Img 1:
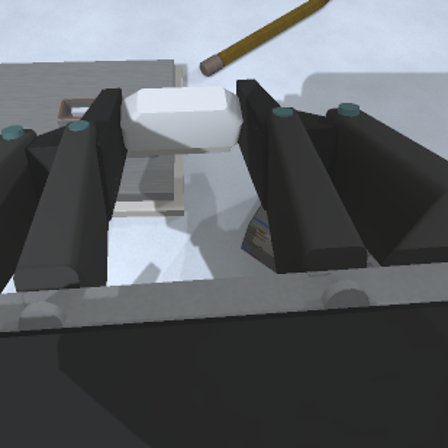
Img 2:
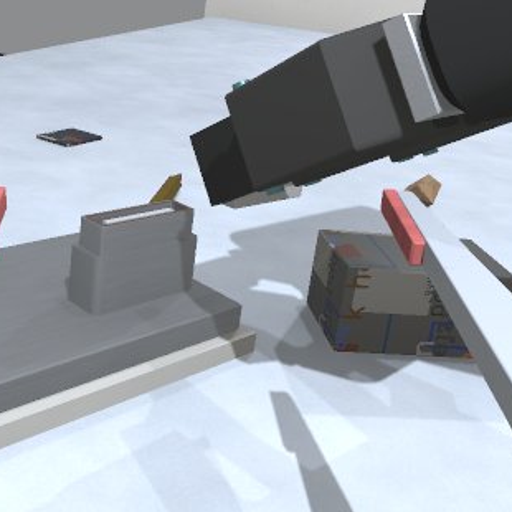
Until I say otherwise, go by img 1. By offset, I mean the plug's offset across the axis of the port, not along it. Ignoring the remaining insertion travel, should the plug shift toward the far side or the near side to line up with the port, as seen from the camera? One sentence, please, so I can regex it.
It should shift toward the far side.
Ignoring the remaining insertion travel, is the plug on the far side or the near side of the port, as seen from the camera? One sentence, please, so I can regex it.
It is on the near side.
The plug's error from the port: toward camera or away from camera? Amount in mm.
Toward camera, 27.1 mm.
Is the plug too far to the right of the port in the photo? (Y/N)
Y
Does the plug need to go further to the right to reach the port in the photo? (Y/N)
N
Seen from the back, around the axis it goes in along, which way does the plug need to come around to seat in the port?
Clockwise
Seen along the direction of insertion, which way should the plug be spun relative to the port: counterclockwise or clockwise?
It should be spun clockwise.
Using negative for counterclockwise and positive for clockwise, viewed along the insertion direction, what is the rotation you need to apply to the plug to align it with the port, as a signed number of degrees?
+3°
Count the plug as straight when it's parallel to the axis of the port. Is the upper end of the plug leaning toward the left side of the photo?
No
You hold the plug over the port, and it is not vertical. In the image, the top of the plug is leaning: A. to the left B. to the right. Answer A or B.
B
